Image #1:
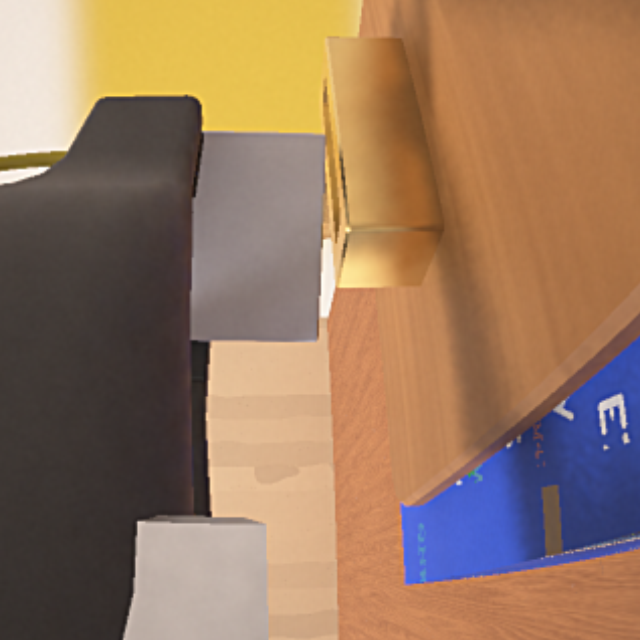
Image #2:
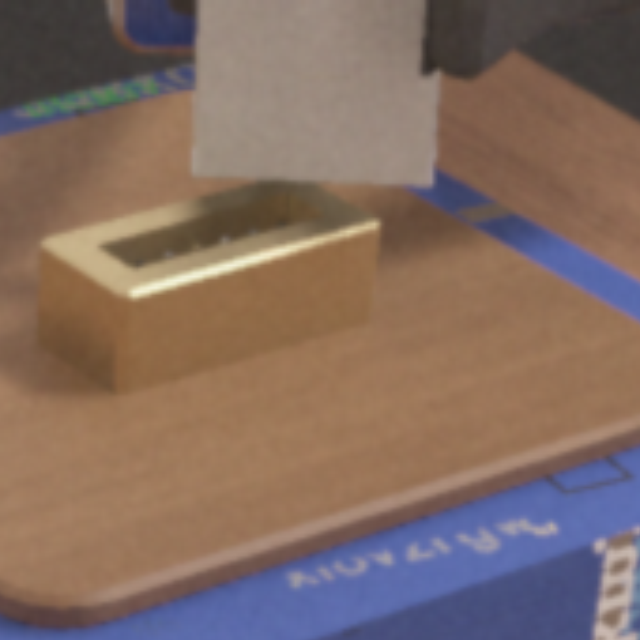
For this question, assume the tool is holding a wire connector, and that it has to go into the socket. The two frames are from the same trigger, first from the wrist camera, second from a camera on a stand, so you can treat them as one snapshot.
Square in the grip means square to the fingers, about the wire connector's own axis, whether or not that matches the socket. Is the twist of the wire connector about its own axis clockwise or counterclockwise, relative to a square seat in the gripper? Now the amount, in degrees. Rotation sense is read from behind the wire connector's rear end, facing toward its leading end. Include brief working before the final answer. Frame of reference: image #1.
Across its leading end, its midline runs from (315, 336) to (323, 133)
Square in the fingers, that would run from (311, 316) to (329, 143)
So it's rolled about 24° counterclockwise
So: 24 degrees counterclockwise
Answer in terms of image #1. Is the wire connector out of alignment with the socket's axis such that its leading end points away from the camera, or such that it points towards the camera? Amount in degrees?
2 degrees away
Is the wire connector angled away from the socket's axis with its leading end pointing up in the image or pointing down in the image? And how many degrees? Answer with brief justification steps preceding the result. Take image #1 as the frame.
Leading end at (319, 237)
10 mm back along its center line: (246, 236)
If it were straight, that would be at (246, 238)
The difference has a component of 2.5 px up in the image
At about 7.32 px/mm, that's 2.5 / 7.32 = 0.3 mm
Its rear end leans asin(0.3 / 10) = 2° that way, so its leading end points down in the image
So: 2 degrees down
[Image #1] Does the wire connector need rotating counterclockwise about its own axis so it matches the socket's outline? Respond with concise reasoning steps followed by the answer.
Across its leading end, its midline runs from (315, 336) to (323, 133)
Matched to the socket, that would run from (325, 331) to (313, 157)
So it's rolled about 41° clockwise
So: yes
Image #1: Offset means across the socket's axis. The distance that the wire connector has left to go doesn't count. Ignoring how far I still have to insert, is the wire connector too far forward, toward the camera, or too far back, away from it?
It's too far forward.
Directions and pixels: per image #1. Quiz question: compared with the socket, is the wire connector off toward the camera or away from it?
Toward it
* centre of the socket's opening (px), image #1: (330, 155)
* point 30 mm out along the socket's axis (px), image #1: (136, 158)
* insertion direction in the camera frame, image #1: [1.00, -0.01, -0.02]
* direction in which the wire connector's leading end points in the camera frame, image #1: [1.00, 0.02, 0.02]
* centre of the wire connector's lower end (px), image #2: (312, 172)
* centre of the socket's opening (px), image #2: (212, 230)
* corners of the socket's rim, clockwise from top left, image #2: (93, 245), (289, 191), (328, 214), (132, 270)
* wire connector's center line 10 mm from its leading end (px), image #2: (316, 90)
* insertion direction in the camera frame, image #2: [-0.05, 0.80, 0.60]
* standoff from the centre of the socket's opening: 2.8 mm
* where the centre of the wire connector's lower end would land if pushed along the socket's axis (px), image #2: (310, 194)
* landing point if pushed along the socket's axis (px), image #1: (340, 237)
